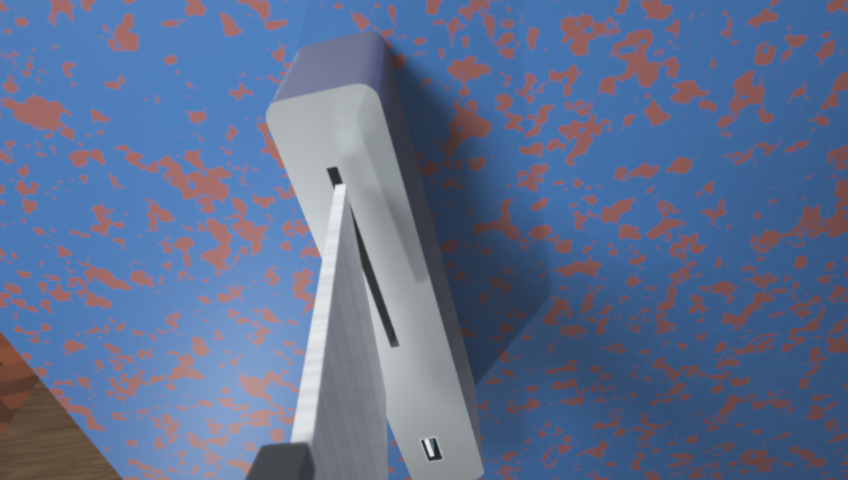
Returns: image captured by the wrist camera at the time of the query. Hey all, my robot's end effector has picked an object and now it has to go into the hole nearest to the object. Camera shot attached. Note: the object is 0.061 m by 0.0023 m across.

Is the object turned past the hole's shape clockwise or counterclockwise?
clockwise
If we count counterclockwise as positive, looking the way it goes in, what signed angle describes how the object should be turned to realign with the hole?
6.1°
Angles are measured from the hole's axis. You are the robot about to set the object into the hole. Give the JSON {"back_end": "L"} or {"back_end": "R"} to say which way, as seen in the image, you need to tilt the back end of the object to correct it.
{"back_end": "L"}
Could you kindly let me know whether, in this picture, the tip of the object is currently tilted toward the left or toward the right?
The tip is tilted toward the left.
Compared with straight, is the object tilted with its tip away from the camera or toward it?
It's tilted with its tip away from the camera.
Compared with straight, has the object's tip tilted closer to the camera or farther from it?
Farther from the camera.
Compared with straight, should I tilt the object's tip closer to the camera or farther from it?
Closer to the camera.
